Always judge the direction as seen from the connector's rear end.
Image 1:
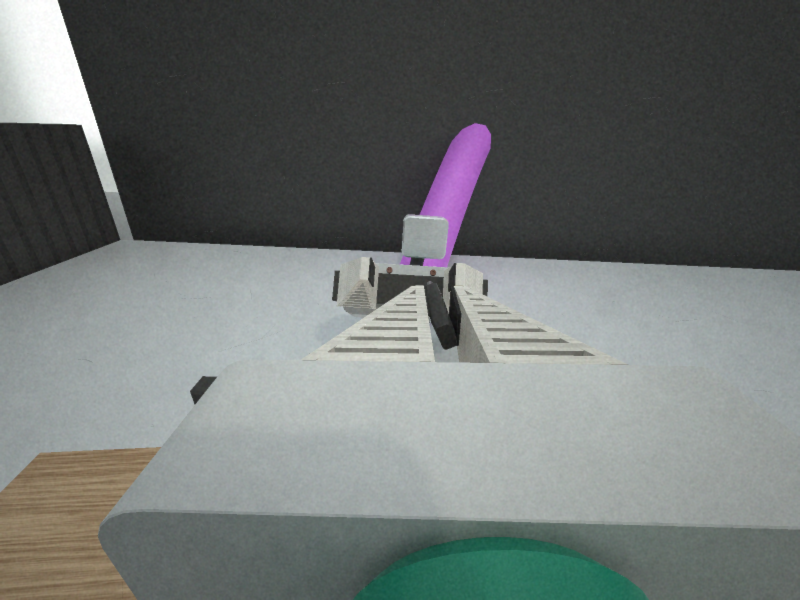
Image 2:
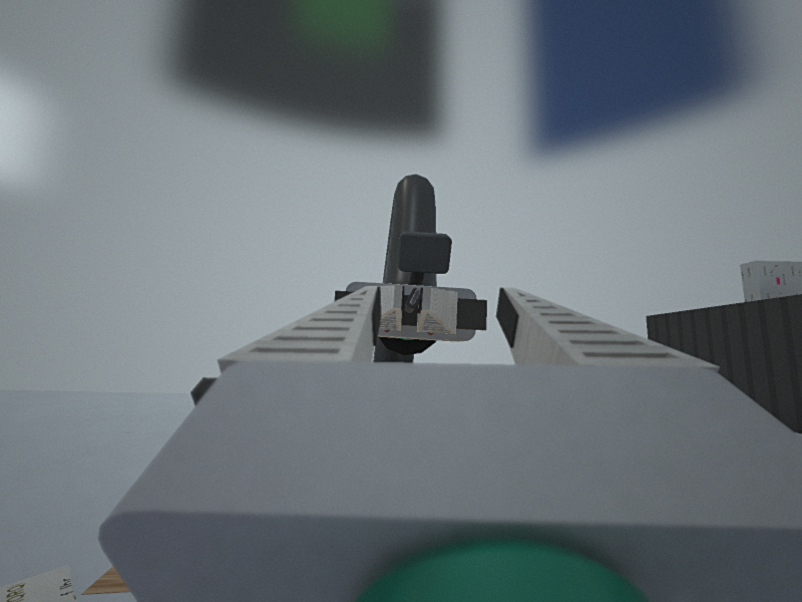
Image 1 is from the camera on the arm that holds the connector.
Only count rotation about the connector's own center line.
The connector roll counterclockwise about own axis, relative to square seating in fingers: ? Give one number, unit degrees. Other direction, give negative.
23.5

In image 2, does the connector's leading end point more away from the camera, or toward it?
toward

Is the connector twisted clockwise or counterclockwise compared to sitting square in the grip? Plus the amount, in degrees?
counterclockwise, 23.5 degrees
